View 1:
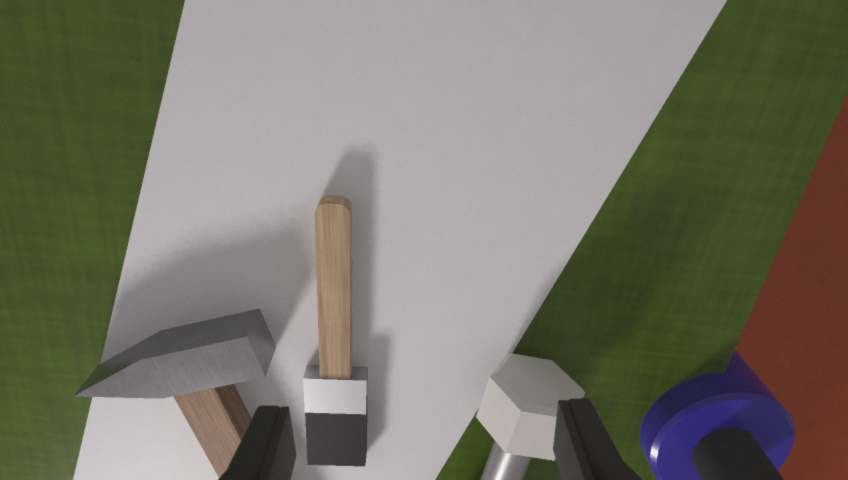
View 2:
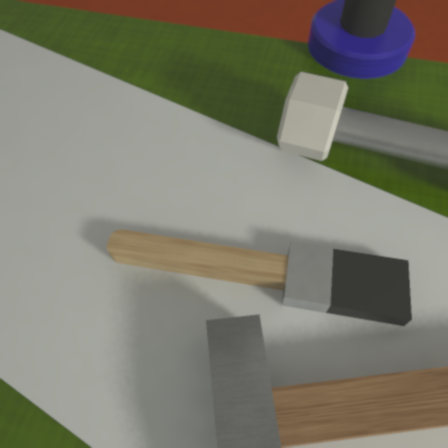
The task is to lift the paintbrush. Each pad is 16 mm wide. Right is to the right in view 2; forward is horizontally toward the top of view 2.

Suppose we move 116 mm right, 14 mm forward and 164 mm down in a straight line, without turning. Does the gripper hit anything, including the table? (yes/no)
yes
